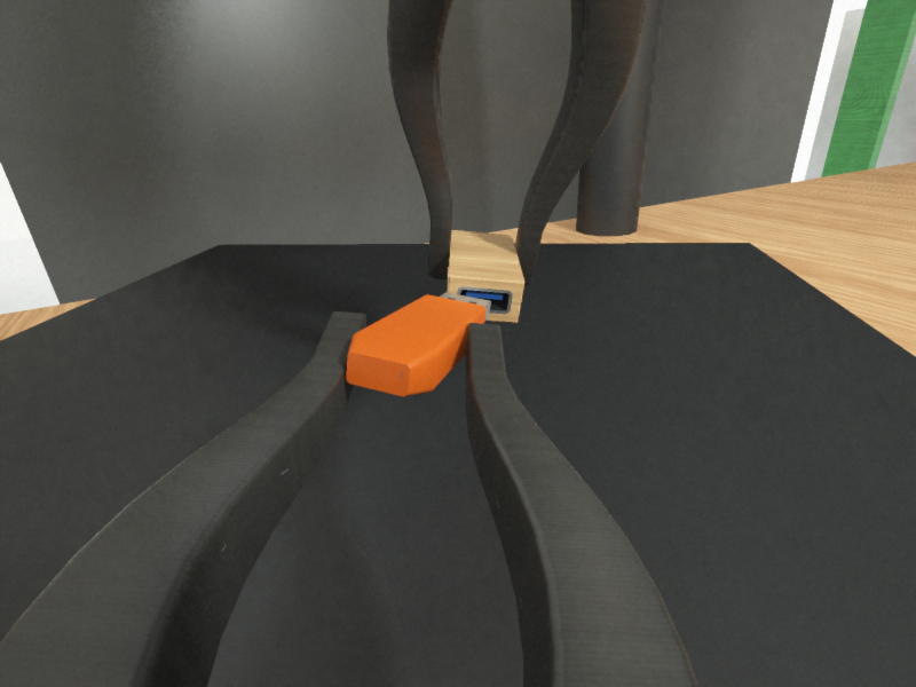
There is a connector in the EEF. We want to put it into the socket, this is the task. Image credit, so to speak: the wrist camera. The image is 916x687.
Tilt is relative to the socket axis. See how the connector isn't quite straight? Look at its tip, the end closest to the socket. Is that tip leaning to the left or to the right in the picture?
Right
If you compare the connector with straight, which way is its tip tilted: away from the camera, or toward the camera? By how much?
Away from the camera, 15 degrees
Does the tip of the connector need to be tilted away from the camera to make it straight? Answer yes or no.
no
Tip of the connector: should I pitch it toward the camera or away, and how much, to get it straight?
Toward, 15°
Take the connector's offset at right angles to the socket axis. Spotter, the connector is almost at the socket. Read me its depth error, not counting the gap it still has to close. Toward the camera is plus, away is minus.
+1.2 mm
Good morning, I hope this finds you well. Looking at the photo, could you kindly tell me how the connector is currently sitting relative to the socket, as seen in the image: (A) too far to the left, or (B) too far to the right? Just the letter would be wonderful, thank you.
A
